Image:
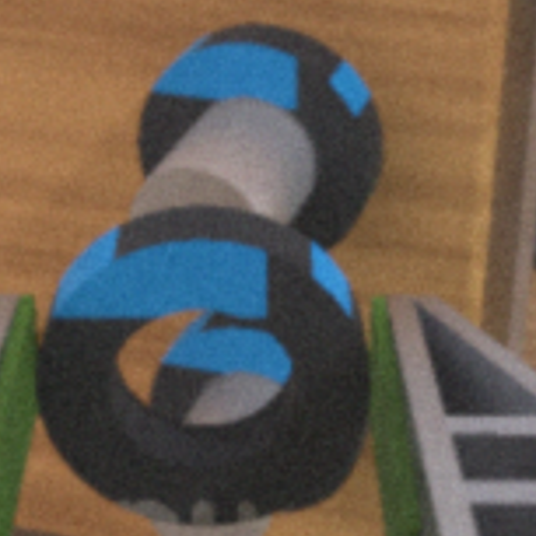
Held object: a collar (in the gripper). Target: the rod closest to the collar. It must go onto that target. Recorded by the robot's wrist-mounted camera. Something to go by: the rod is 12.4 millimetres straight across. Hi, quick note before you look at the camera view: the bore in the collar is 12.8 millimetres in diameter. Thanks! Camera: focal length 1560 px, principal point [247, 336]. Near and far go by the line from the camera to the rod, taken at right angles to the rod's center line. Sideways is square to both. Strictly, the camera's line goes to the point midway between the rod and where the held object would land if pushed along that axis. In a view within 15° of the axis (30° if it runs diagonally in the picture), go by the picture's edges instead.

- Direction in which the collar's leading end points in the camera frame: [0.00, -0.50, 0.87]
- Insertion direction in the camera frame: [0.31, -0.50, 0.81]
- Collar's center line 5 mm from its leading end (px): [203, 385]
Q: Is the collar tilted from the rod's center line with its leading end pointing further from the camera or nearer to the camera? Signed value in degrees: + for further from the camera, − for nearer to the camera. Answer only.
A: 11
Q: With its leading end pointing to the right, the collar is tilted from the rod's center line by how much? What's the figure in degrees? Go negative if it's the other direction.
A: -14
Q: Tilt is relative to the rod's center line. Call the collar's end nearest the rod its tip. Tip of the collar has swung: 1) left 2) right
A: 1
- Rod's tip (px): [196, 233]
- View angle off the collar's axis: 30°
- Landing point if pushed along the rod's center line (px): [295, 211]
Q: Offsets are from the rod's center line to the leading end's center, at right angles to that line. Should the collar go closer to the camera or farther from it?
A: Farther
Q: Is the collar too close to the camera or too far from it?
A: Too close
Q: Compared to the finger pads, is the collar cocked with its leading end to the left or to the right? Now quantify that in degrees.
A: 0°
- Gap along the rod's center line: 22.7 mm
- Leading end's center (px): [205, 349]
